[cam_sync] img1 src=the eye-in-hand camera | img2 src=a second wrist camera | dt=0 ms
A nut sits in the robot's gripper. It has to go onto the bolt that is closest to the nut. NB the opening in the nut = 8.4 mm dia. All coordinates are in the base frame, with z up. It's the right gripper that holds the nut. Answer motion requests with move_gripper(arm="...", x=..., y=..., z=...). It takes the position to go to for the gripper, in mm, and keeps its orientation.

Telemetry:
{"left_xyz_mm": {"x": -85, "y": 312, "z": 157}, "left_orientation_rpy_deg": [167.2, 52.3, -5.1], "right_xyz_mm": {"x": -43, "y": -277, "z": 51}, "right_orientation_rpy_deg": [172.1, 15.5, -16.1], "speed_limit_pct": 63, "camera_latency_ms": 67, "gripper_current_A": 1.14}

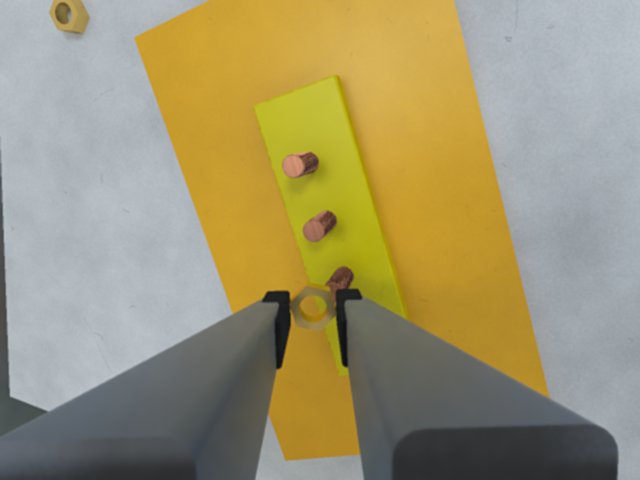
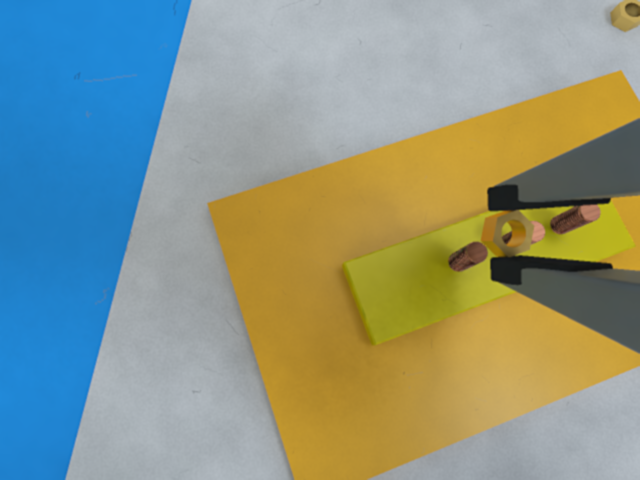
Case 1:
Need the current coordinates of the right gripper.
{"x": -43, "y": -277, "z": 51}
